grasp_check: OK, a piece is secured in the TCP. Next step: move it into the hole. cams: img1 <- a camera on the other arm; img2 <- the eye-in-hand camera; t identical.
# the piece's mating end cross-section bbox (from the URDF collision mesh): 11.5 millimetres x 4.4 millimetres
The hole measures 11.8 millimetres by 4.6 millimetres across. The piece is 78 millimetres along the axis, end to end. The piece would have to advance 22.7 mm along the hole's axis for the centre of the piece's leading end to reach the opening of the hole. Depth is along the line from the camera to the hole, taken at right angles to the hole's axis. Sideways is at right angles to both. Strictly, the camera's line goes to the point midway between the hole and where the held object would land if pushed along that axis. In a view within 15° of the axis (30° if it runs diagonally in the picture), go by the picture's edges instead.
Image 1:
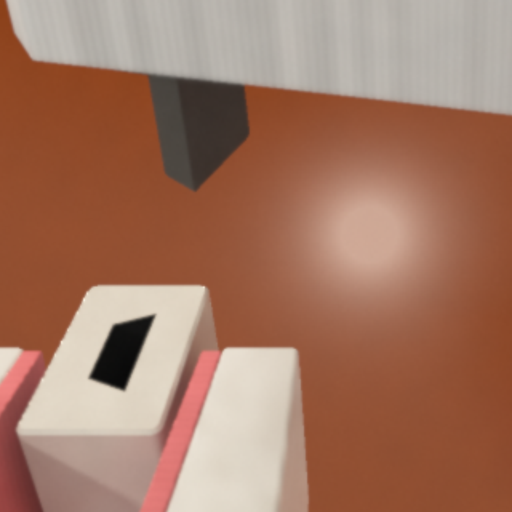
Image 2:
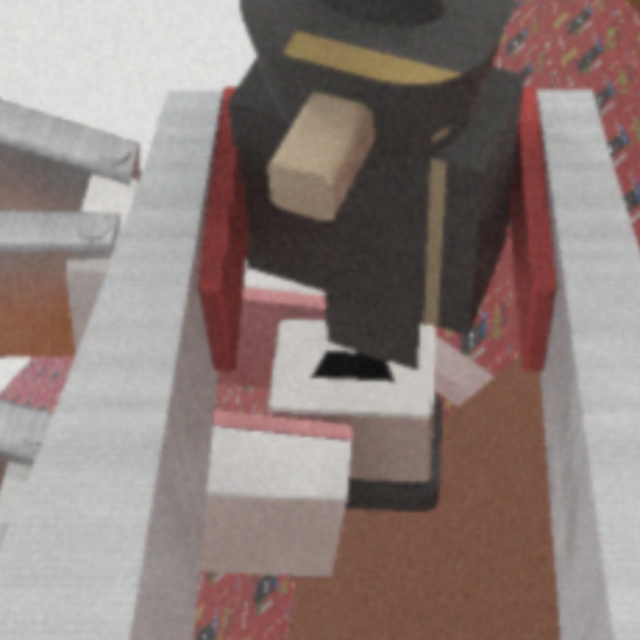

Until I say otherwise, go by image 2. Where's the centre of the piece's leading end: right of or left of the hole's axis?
right
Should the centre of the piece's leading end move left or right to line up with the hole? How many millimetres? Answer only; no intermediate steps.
left, 3.3 mm
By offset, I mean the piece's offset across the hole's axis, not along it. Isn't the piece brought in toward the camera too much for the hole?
Yes
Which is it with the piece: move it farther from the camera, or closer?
Move it farther from the camera, 11.7 mm.
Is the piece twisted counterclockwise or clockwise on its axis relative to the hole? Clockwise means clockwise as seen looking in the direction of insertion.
clockwise
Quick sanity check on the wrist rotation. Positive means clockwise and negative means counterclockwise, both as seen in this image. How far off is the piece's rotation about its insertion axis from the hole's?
17.3°
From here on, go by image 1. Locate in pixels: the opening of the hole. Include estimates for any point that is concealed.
(121, 350)
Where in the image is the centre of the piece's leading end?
(205, 160)
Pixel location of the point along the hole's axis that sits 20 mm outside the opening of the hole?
(87, 206)
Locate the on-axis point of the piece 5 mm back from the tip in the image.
(199, 118)
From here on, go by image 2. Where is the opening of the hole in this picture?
(354, 365)
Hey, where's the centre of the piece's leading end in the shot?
(379, 342)
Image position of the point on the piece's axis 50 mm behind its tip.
(377, 26)
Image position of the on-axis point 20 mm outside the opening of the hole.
(350, 278)
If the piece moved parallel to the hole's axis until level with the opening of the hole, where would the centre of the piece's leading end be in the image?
(380, 440)
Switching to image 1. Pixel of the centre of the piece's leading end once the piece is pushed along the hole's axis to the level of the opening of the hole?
(229, 322)
